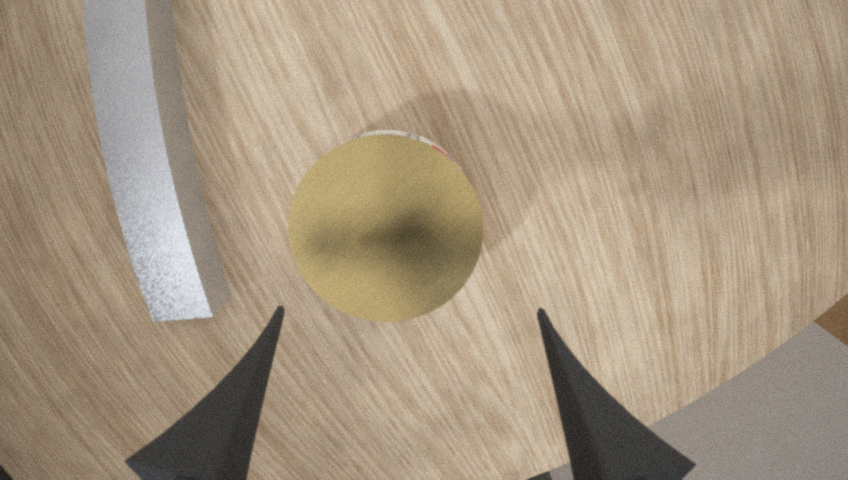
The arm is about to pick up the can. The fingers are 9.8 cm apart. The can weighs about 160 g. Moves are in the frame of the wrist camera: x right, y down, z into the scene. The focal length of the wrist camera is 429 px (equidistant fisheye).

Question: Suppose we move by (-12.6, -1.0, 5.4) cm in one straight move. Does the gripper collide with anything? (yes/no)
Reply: yes

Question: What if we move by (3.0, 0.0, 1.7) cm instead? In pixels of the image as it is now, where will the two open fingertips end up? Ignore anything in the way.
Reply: (366, 304) and (591, 302)

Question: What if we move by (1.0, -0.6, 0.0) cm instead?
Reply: (309, 293) and (562, 294)

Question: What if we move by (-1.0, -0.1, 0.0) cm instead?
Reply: (260, 305) and (512, 309)

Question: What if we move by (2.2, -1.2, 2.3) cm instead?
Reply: (350, 275) and (572, 275)

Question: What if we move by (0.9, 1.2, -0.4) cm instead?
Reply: (304, 341) and (561, 341)

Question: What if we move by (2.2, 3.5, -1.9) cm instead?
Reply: (333, 417) and (602, 409)
